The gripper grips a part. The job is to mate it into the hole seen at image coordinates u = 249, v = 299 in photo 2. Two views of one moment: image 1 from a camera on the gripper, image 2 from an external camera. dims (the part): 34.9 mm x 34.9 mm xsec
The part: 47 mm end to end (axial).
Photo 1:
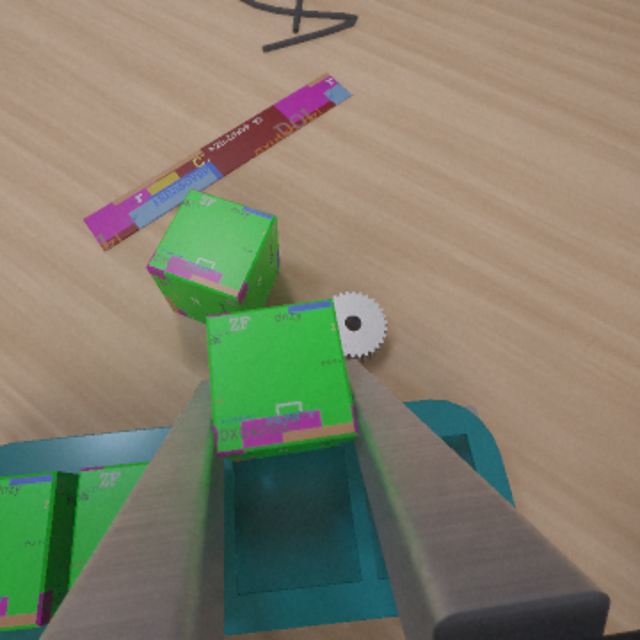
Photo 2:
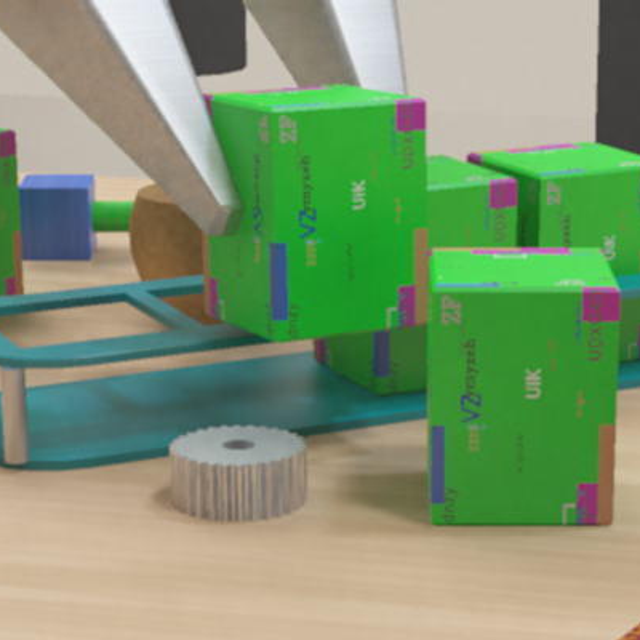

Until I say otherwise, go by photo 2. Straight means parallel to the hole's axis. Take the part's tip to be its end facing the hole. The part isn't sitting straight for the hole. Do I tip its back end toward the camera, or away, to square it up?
Toward
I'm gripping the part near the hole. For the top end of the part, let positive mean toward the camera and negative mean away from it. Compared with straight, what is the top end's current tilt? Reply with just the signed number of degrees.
-3
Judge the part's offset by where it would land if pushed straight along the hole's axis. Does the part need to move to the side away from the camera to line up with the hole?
Yes
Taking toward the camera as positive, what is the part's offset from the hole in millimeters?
32.1 mm
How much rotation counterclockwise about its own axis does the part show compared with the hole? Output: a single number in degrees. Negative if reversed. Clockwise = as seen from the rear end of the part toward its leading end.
+2
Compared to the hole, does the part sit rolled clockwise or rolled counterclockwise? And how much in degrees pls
Counterclockwise, 2°
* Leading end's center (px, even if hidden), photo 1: [283, 397]
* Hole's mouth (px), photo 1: [293, 516]
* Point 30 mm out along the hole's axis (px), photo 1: [292, 518]
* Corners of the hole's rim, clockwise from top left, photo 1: [232, 458], [343, 446], [362, 581], [237, 595]
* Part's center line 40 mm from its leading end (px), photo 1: [278, 376]
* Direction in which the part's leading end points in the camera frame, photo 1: [0.03, 0.44, 0.90]
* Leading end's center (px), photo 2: [315, 320]
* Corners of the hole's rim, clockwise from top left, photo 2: [143, 290], [290, 274], [358, 307], [205, 326]
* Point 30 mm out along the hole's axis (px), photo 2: [247, 166]
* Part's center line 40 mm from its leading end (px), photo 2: [310, 130]
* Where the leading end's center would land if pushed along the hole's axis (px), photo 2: [315, 334]
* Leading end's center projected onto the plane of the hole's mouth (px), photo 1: [283, 399]
